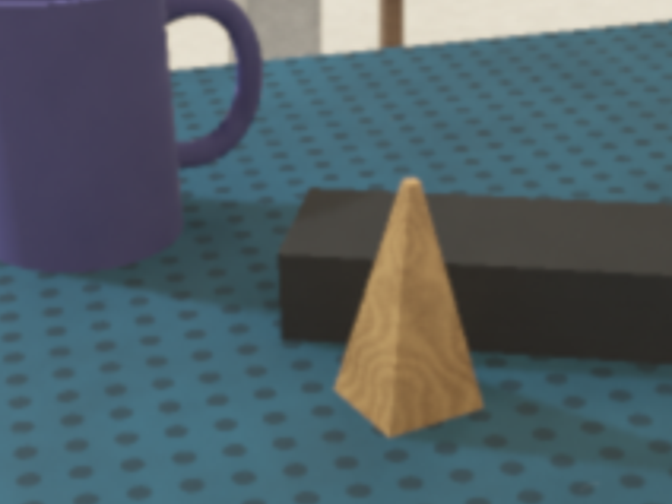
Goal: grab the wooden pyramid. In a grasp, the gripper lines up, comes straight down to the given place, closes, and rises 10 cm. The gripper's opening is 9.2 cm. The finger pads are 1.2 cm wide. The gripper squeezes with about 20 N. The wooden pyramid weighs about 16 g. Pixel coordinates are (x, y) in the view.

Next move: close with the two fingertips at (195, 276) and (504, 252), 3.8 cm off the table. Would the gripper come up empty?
Yes.
